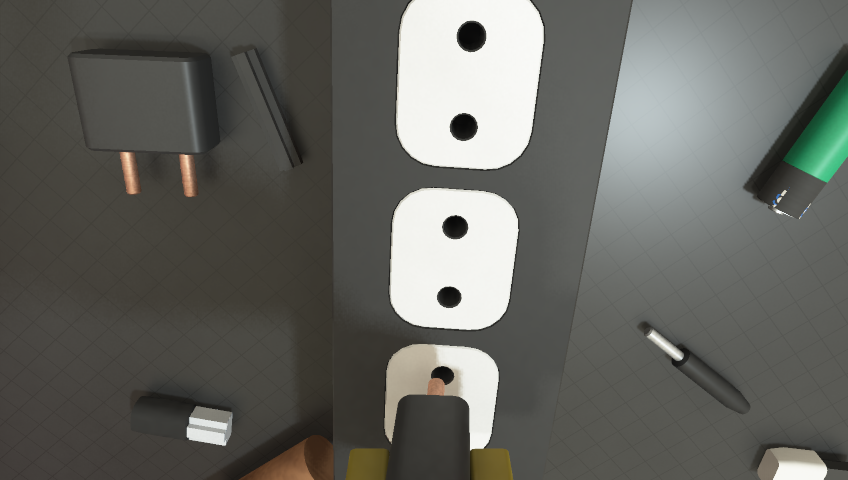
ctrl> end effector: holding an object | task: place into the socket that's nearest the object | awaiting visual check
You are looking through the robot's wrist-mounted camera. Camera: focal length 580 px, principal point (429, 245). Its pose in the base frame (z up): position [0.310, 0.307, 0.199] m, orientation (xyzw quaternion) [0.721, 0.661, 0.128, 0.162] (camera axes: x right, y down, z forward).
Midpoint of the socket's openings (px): (440, 404)
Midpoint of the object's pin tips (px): (436, 412)
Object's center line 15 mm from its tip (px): (433, 451)
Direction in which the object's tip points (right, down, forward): [0.06, -0.40, 0.92]
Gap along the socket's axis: 2 mm
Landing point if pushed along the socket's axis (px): (436, 407)
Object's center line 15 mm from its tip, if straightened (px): (435, 452)
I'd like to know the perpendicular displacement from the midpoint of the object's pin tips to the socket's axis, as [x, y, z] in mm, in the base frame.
[-1.2, 1.1, 0.0]
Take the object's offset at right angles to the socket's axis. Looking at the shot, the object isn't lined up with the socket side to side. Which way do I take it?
Right
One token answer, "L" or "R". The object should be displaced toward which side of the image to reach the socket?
R
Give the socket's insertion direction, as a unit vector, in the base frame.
[0.00, 0.00, -1.00]
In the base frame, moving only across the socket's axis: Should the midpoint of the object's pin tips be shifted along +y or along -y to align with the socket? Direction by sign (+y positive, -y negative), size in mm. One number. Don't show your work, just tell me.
1
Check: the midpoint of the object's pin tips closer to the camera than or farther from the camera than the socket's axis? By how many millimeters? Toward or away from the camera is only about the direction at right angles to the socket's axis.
1 mm farther
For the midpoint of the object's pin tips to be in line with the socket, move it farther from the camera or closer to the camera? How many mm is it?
1 mm closer
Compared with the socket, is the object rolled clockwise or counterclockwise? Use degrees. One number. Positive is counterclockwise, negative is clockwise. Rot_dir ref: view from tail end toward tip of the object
3
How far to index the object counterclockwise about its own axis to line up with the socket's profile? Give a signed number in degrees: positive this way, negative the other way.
-3
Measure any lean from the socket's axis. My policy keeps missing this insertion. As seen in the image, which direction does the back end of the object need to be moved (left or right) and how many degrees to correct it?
Right, 2 degrees
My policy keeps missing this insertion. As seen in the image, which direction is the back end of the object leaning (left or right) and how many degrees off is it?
Left, 2 degrees
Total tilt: 2 degrees
